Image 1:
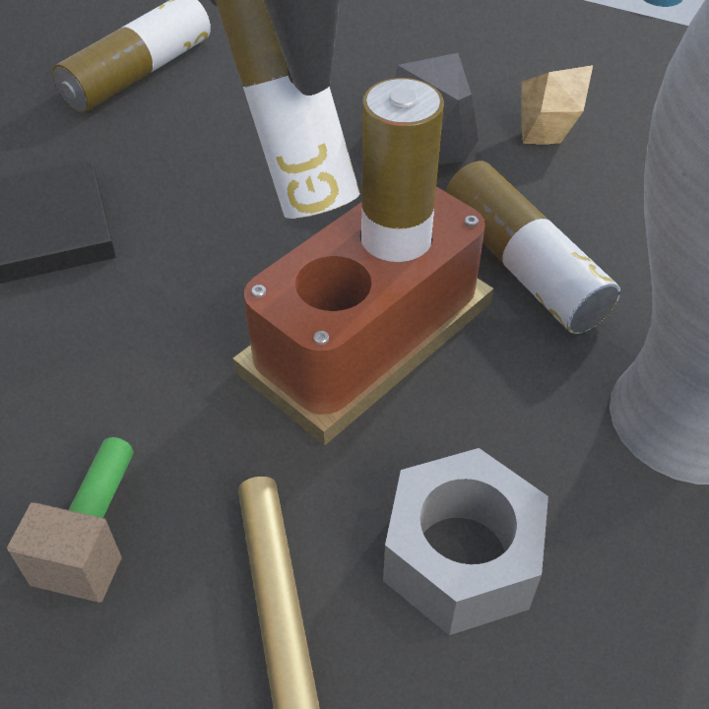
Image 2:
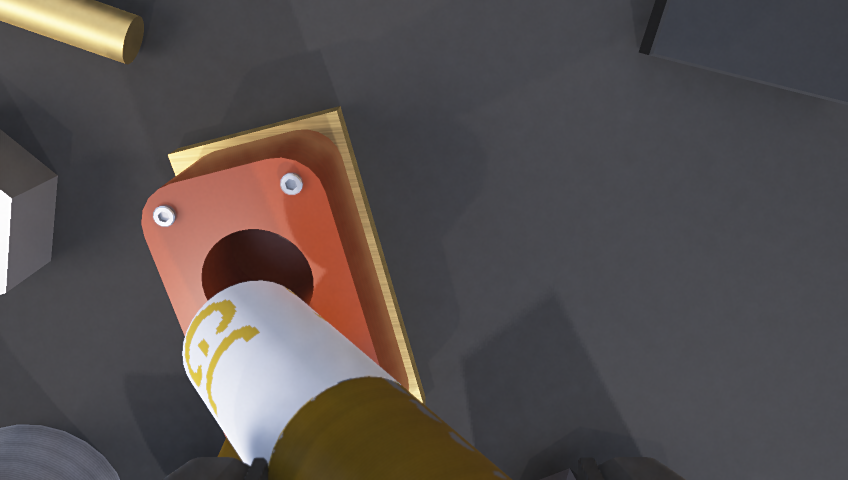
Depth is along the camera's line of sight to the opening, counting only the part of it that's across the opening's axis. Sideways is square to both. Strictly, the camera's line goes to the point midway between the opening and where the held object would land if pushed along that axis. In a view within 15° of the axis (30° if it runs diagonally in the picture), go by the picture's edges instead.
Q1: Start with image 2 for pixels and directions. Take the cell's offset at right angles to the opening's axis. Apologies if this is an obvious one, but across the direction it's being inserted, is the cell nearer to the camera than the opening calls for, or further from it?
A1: nearer
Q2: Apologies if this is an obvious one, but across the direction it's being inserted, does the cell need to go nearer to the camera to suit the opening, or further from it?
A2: further
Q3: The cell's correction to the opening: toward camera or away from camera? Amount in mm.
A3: Away from camera, 2.5 mm.
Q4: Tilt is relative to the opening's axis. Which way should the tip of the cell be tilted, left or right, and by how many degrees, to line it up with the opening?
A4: Right, 29 degrees
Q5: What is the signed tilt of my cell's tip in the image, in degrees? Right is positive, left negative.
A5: -29°
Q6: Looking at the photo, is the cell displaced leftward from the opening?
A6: No
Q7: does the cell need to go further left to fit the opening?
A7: yes
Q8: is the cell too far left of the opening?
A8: no
